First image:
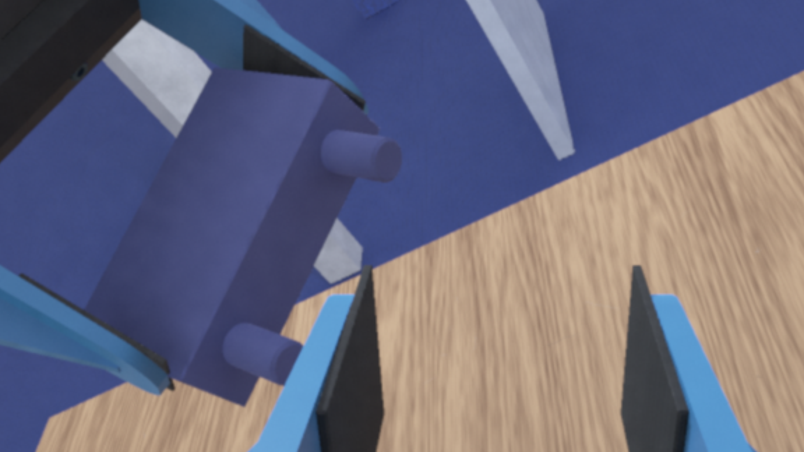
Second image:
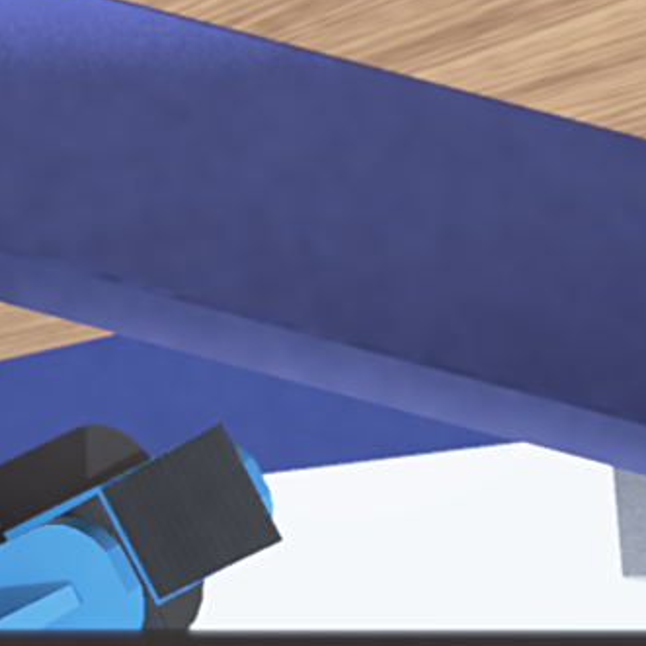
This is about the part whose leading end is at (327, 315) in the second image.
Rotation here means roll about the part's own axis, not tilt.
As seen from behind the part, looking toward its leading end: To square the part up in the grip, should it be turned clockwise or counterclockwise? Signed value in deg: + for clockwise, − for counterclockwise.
-15
